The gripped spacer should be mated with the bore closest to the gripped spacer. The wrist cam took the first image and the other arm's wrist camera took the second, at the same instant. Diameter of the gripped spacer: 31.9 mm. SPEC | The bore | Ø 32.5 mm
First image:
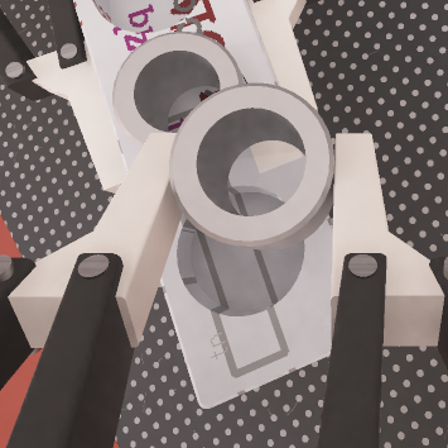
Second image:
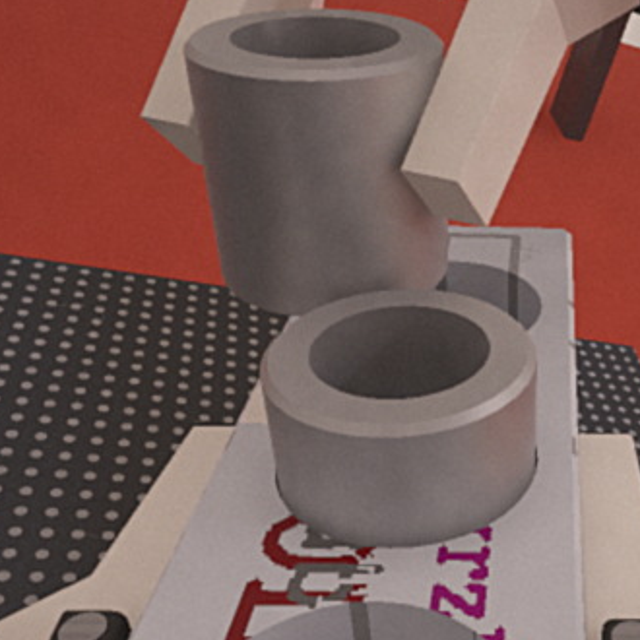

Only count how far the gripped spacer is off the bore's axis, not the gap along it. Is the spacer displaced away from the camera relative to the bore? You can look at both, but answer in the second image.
No
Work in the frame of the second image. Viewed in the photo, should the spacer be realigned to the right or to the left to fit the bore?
Right
